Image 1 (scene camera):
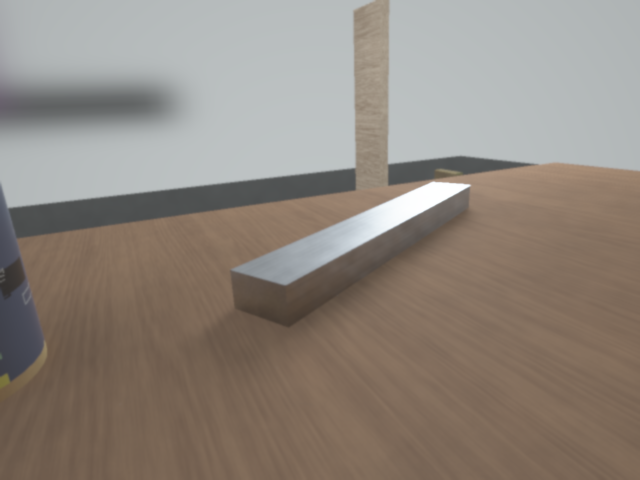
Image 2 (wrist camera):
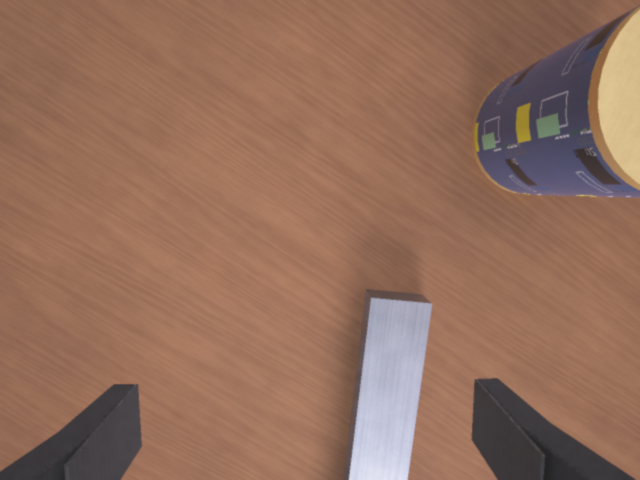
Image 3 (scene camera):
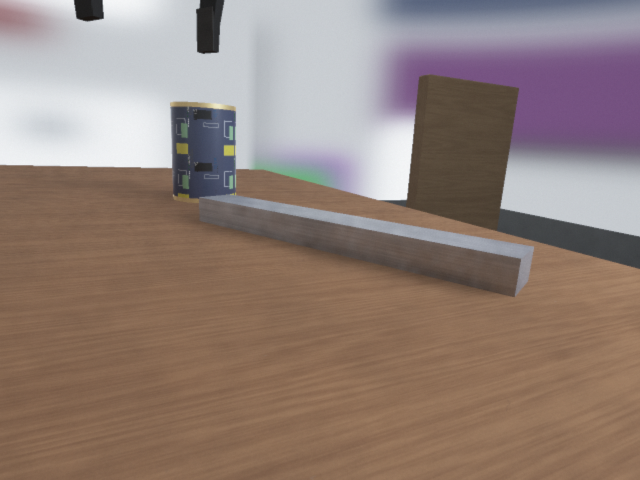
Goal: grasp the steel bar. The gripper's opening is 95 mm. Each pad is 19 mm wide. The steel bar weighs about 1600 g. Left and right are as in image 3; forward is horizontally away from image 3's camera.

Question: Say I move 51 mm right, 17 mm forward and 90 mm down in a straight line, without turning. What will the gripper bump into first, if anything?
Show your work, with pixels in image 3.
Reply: Path of the gripper's tip: [157, 37] to [229, 162]
Height above the table: 145 mm to 54 mm
Nothing is in the way.
Answer: Nothing
